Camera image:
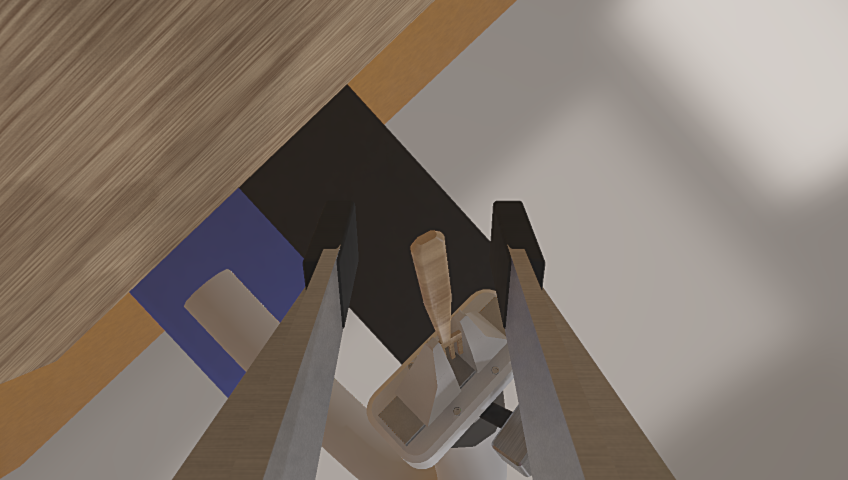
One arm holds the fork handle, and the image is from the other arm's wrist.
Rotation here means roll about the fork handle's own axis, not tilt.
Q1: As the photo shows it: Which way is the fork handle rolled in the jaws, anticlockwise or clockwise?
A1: Clockwise

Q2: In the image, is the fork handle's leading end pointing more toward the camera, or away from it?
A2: Toward

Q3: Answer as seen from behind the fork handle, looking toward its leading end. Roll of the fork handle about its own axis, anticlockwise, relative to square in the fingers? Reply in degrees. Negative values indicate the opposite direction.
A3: 16

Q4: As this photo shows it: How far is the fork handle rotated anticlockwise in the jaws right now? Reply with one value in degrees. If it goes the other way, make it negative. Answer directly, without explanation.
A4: -16

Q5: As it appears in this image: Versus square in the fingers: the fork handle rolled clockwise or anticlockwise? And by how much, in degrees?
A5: Clockwise, 16°
